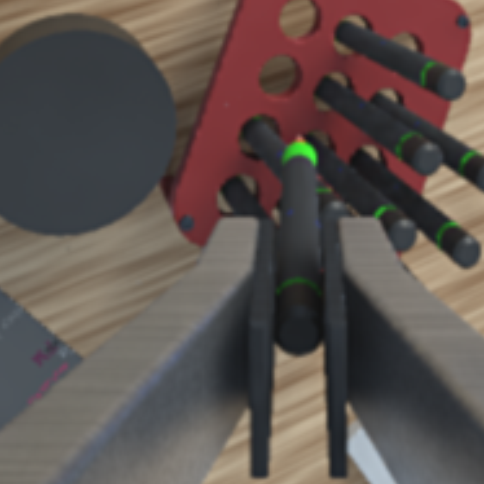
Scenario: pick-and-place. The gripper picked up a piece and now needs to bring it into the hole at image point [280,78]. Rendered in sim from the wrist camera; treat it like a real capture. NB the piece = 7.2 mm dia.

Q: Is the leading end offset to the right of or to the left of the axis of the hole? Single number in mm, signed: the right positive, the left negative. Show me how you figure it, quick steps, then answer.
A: Leading end at (299, 137), hole at (280, 78)
Gap along the axis ≈ 29.0 mm
Pushed straight in, it lands at (265, 105)
Its miss has a component of 15.6 px to the left
Scale that way ≈ 3.51 px/mm
Offset = 15.6 / 3.51 = 4.4 mm
Answer: -4.4

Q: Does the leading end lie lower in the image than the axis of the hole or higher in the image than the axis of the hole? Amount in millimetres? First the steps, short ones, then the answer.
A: Leading end at (299, 137), hole at (280, 78)
Gap along the axis ≈ 29.0 mm
Pushed straight in, it lands at (265, 105)
Its miss has a component of 25.9 px toward the bottom of the picture
Scale that way ≈ 3.64 px/mm
Offset = 25.9 / 3.64 = 7.1 mm
Answer: 7.1 mm lower

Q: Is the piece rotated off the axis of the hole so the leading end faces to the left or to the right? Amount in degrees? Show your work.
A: Leading end at (299, 137)
50 mm back along its center line: (299, 224)
If it were straight, that would be at (388, 221)
The difference has a component of 84.6 px to the left
At about 5.19 px/mm, that's 84.6 / 5.19 = 16.3 mm
Its back end leans asin(16.3 / 50) = 19° that way, so its leading end points to the right
Answer: 19° right
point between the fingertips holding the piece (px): (298, 278)
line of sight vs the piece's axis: 17°
